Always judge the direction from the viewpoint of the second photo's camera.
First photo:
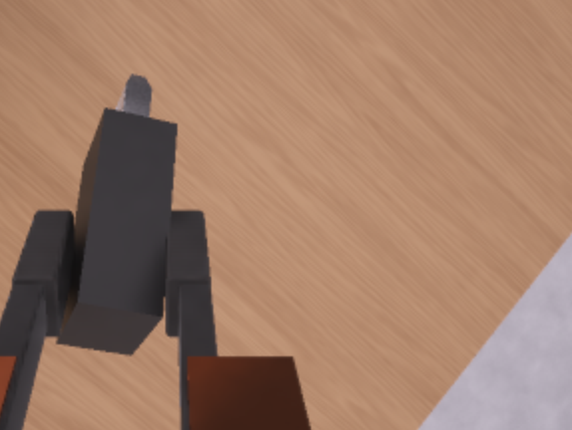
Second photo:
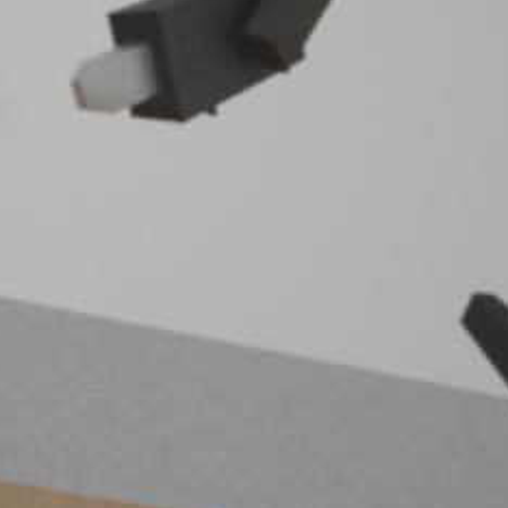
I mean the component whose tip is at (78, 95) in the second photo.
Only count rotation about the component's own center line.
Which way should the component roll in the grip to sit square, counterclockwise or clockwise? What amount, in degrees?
clockwise, 16 degrees
